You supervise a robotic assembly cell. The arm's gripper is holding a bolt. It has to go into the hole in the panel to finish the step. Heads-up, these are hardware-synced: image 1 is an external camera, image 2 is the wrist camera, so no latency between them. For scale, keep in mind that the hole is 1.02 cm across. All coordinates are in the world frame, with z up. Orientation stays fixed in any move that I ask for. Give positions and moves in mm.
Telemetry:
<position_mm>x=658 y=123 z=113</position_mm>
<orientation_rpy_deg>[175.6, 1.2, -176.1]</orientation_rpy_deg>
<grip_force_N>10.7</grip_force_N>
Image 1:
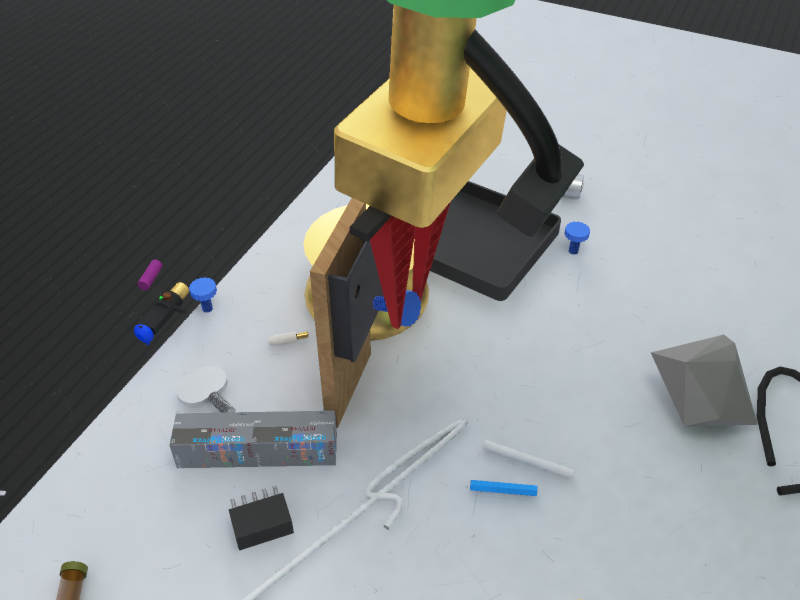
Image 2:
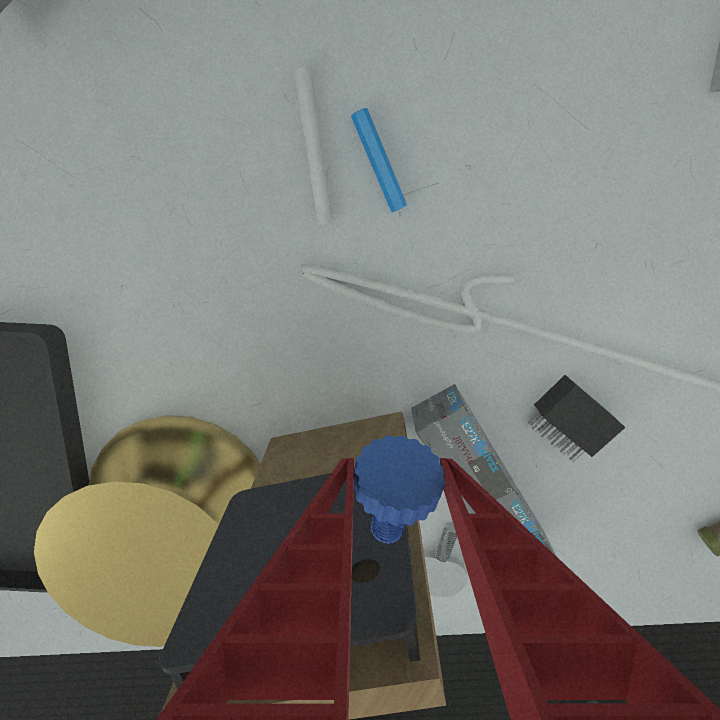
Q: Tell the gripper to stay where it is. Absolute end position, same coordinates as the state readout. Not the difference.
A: x=658 y=123 z=113
